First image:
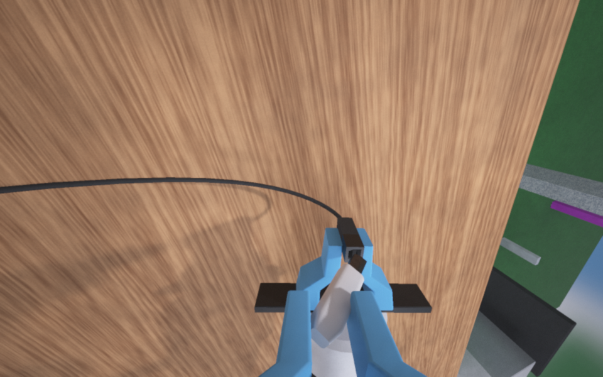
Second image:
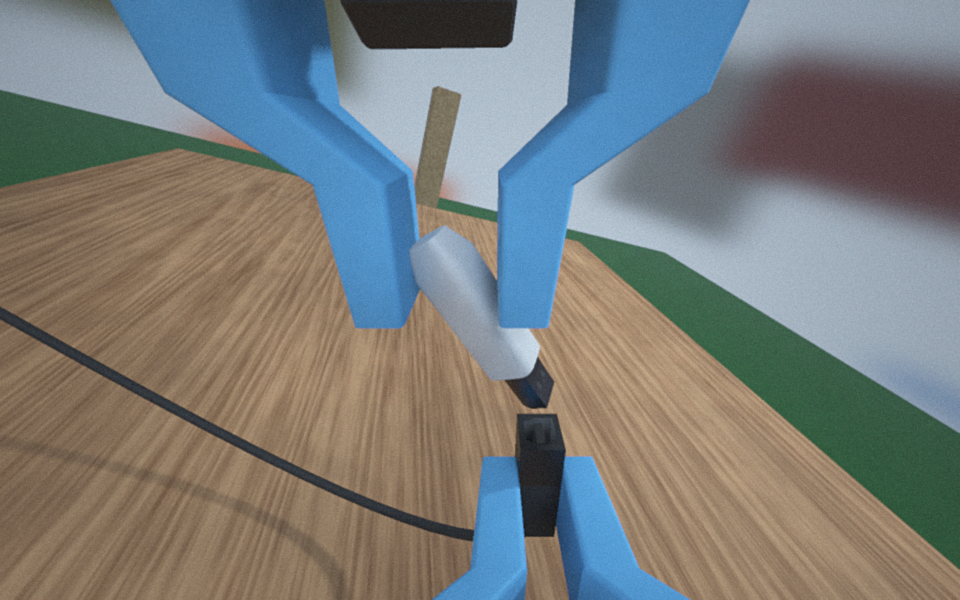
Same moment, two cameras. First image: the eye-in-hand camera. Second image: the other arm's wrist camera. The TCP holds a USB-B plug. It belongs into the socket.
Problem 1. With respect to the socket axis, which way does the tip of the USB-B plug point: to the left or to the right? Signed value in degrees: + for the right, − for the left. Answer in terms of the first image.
29.3

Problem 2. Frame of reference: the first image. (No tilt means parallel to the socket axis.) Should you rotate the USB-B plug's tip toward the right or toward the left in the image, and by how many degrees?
Toward the left, 29.3°
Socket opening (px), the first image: [354, 254]
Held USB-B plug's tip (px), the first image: [357, 260]

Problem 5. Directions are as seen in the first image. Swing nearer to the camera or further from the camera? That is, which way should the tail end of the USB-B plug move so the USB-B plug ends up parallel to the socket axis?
Further

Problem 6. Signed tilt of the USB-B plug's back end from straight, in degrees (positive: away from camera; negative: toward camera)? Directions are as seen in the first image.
-11.8°
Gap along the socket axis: 8.4 mm
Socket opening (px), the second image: [539, 430]
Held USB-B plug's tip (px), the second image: [538, 396]

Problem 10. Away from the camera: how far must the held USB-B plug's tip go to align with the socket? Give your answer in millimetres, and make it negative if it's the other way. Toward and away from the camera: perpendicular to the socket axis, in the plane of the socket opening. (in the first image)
3.1

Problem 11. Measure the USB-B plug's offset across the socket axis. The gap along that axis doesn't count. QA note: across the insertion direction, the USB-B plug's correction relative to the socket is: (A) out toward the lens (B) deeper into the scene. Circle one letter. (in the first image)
B

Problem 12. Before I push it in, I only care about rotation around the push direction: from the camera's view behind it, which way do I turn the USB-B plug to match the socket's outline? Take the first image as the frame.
Counterclockwise

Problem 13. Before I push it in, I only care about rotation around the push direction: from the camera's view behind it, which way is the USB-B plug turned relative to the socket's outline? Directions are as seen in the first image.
Clockwise
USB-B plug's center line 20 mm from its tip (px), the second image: [498, 338]
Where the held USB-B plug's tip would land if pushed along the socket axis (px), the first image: [354, 250]
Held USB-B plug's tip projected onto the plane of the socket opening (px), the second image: [536, 421]
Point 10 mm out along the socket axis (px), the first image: [358, 267]
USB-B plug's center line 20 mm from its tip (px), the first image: [345, 285]

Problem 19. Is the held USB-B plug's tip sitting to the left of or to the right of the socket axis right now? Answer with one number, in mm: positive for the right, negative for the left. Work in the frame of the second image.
-1.0

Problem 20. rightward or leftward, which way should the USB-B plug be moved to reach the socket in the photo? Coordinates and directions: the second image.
rightward
